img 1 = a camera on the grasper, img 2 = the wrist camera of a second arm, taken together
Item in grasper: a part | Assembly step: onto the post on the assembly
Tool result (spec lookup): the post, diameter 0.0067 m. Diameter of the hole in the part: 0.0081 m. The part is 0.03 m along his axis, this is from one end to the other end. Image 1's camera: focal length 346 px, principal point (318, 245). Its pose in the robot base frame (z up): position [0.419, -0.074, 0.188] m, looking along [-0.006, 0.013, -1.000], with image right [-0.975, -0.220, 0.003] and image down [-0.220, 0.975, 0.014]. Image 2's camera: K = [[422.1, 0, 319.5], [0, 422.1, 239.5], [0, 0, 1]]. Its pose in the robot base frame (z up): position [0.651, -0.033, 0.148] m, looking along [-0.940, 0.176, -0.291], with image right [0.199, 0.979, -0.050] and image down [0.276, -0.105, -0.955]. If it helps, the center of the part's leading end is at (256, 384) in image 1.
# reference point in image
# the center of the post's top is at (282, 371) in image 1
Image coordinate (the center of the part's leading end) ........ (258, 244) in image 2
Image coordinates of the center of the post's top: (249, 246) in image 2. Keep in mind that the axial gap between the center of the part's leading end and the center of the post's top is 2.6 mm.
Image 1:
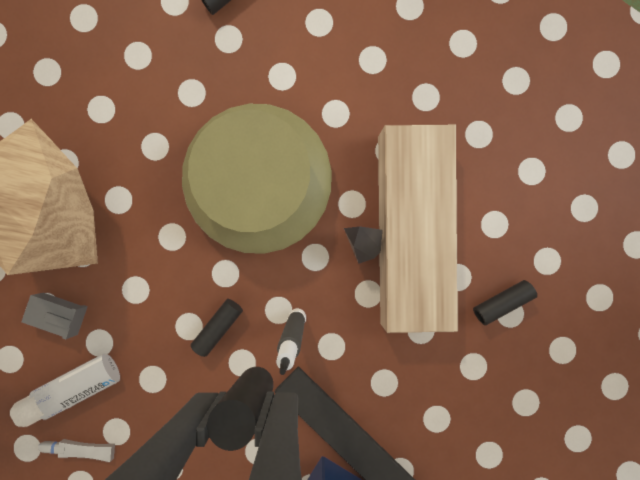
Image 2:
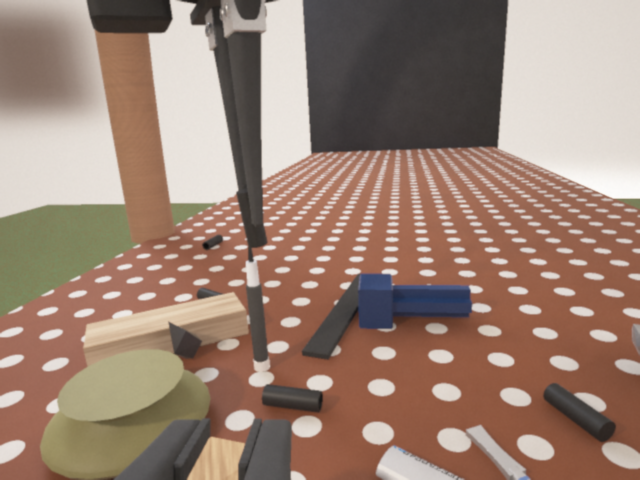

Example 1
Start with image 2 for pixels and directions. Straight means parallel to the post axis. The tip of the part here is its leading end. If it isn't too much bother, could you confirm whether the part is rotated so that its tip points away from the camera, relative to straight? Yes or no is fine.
Yes

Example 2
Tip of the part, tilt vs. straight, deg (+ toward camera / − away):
-2°

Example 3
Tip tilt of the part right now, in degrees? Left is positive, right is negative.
-6°

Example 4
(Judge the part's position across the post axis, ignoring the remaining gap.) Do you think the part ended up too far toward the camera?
Yes
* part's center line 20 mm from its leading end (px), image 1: (241, 407)
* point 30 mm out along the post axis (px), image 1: (269, 421)
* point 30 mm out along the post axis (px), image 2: (244, 193)
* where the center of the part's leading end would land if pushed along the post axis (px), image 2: (258, 249)
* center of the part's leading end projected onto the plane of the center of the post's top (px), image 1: (257, 380)

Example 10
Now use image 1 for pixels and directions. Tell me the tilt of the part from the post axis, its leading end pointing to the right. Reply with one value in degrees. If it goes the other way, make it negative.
2

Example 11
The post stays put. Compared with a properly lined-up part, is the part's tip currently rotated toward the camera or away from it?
The tip is rotated 6° away from the camera.

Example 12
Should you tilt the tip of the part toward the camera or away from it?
toward

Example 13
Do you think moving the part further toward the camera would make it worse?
No

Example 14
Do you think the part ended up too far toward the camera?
No
